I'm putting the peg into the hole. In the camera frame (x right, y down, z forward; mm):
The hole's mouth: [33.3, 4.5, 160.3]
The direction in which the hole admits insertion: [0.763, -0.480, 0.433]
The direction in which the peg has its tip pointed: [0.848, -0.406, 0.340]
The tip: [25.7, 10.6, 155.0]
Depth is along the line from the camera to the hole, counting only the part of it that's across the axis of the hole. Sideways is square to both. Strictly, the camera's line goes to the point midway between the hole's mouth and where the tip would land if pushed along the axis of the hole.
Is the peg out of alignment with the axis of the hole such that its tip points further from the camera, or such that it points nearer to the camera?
nearer

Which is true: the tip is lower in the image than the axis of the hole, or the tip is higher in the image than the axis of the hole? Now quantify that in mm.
1.2 mm lower

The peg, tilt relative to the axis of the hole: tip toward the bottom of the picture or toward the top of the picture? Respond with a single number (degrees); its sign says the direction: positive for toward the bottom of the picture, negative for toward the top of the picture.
7

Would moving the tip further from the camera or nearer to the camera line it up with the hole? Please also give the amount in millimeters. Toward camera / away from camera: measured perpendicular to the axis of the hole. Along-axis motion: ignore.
0.4 mm further
